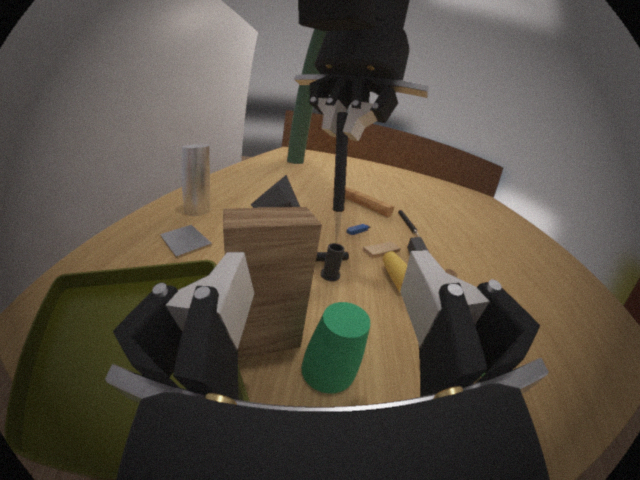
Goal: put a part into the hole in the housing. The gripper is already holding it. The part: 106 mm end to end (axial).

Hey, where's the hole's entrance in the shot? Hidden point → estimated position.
x=336, y=247

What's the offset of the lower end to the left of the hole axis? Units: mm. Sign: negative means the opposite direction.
0.6

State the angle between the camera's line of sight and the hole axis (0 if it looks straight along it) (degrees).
61 degrees

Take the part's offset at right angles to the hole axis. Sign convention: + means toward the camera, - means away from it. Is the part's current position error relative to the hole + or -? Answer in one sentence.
The error is +.

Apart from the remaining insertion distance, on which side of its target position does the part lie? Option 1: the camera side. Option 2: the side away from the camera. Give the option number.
1

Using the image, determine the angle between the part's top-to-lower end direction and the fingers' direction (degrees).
14 degrees

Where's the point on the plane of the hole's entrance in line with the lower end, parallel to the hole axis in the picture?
x=335, y=249

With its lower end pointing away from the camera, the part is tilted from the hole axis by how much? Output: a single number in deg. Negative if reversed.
-11

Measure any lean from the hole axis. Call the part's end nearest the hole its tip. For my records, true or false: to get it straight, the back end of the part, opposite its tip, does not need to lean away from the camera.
True

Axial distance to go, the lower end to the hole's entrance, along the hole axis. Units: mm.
5.9 mm

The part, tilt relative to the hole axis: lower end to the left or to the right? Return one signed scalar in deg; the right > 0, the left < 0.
8

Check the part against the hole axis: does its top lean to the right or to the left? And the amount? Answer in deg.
Left, 8 degrees

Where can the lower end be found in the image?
x=336, y=243
